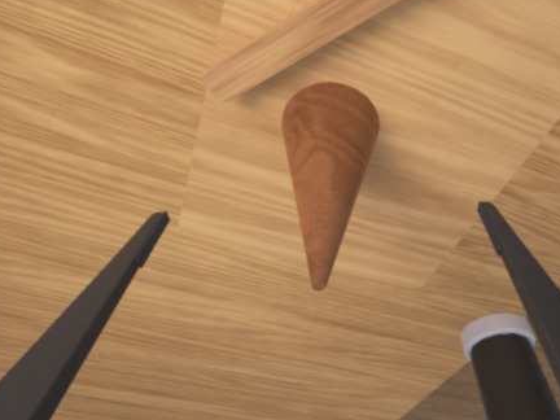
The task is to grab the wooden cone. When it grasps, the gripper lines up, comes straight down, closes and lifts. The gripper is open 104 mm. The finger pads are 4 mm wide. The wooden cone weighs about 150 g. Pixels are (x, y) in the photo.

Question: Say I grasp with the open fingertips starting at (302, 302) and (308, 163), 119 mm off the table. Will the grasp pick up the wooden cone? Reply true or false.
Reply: false
